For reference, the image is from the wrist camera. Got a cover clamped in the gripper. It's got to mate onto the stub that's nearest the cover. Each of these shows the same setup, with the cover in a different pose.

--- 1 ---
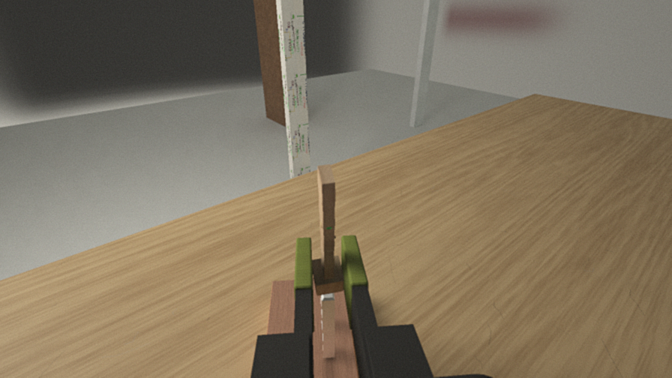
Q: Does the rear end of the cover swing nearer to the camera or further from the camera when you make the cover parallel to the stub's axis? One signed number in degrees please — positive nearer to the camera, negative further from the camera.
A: -19
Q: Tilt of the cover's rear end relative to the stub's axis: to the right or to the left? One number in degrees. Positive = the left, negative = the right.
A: 0
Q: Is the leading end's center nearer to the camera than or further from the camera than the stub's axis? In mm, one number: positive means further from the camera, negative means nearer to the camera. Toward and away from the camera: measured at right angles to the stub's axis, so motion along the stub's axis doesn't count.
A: -3.6
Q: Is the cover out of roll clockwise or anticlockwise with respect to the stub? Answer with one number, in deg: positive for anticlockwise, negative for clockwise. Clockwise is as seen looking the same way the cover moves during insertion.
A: 7
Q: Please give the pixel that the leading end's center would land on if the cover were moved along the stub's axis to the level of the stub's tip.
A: (328, 299)
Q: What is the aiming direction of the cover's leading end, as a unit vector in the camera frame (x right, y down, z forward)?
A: [-0.01, 0.66, 0.76]

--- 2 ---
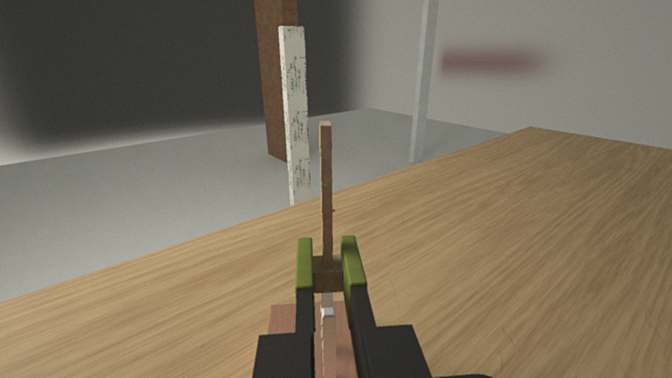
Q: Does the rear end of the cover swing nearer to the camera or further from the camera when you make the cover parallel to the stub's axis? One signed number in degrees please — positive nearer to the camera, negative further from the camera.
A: 0
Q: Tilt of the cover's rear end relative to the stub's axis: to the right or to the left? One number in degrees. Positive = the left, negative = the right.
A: 0
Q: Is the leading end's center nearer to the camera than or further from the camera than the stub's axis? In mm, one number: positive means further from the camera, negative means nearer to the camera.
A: 0.0
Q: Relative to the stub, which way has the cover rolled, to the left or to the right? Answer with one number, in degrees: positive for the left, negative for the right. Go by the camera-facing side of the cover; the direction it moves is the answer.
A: 0
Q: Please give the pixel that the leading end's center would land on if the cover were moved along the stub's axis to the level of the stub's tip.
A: (328, 311)
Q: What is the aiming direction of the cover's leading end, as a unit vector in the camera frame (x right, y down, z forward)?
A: [0.00, 0.92, 0.40]

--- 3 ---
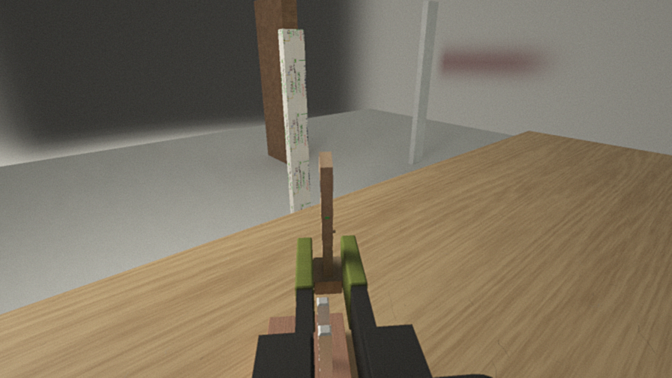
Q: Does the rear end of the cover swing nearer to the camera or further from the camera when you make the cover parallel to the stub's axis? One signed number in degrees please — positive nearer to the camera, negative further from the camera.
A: -20
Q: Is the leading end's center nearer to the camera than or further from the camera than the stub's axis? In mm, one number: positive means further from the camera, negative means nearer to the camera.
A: 4.4
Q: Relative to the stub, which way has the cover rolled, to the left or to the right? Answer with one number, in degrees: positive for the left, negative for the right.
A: 1
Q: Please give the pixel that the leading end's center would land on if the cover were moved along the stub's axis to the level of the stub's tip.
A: (328, 322)
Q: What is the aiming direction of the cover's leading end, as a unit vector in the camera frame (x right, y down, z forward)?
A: [-0.01, 0.72, 0.69]

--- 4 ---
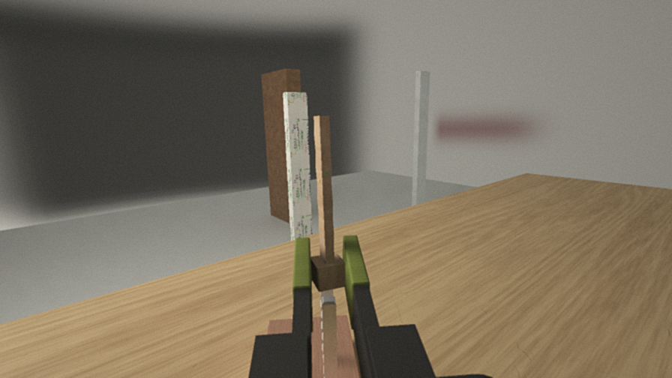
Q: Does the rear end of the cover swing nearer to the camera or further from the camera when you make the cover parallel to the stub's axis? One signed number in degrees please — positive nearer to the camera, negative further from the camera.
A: 0
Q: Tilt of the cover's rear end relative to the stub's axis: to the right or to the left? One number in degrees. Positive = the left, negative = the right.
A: 1
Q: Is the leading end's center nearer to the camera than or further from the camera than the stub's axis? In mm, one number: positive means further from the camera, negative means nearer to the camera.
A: -1.8
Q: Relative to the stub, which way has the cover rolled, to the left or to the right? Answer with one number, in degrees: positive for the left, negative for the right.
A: -14
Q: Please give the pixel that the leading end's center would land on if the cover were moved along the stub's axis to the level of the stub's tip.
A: (328, 300)
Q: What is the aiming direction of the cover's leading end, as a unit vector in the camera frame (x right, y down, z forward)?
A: [0.03, 0.98, 0.22]

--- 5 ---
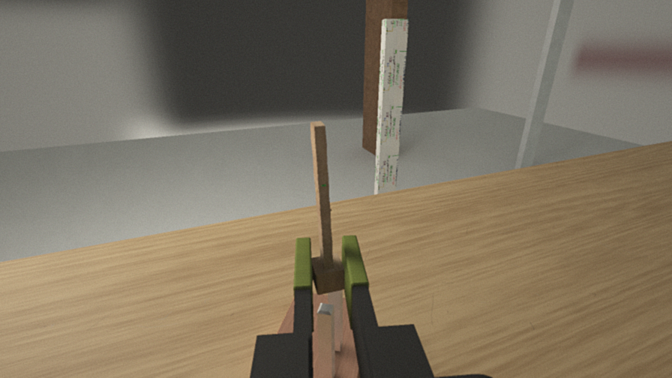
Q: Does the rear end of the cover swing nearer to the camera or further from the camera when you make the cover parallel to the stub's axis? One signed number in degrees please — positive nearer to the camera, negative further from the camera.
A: 0
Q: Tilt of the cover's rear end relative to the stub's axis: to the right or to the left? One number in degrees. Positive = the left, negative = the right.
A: 2
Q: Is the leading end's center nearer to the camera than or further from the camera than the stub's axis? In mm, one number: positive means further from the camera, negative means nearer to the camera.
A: 4.3
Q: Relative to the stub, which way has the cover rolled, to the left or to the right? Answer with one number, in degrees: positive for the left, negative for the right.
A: -27
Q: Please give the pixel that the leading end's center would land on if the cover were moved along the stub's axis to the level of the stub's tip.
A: (328, 300)
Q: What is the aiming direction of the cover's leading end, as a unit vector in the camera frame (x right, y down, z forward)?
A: [0.04, 0.91, 0.41]

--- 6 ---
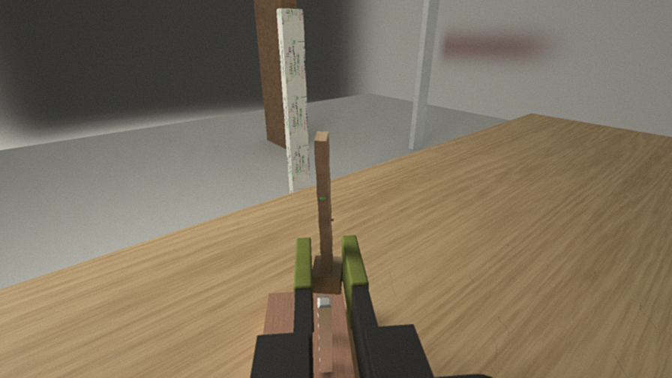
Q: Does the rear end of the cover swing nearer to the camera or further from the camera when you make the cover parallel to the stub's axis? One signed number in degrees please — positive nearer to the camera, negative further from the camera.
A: -7
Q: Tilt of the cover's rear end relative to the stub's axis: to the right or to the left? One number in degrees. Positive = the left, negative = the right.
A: 1
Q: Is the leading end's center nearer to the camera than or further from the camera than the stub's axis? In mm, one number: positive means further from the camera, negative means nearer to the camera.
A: -0.1
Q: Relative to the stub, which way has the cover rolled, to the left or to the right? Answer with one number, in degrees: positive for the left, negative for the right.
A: 10
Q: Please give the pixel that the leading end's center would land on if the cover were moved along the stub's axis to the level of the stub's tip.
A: (328, 301)
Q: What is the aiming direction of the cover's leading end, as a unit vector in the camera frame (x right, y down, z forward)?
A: [0.02, 0.84, 0.54]

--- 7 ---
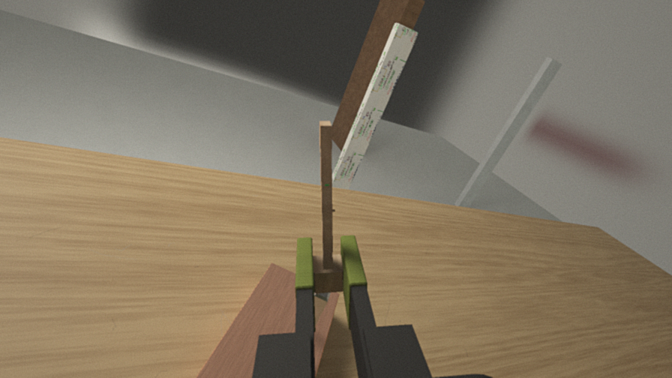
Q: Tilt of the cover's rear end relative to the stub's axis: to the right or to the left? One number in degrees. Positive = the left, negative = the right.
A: 21
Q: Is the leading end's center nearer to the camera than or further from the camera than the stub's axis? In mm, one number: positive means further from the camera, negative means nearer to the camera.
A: 0.2
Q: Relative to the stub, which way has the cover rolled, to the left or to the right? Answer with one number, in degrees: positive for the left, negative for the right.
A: -17
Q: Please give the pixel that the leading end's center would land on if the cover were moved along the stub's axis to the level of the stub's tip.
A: (323, 292)
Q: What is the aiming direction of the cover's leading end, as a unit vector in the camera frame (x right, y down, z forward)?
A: [0.00, 0.92, 0.40]

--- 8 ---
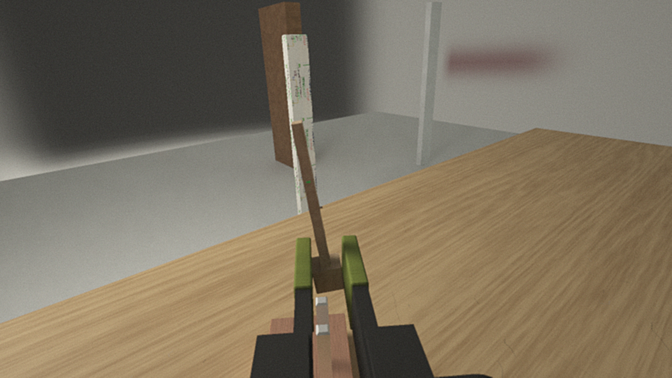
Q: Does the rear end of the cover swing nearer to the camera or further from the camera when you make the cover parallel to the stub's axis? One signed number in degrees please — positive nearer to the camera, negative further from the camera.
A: 3
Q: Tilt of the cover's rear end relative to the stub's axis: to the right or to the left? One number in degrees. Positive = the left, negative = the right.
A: 7
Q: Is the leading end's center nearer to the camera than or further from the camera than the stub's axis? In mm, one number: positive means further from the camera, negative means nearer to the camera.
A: 0.4
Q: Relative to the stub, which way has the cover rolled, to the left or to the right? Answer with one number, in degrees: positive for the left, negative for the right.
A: -1
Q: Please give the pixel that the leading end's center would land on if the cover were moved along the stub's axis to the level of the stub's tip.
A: (332, 326)
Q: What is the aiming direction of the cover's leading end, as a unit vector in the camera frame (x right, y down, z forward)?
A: [0.17, 0.93, 0.34]
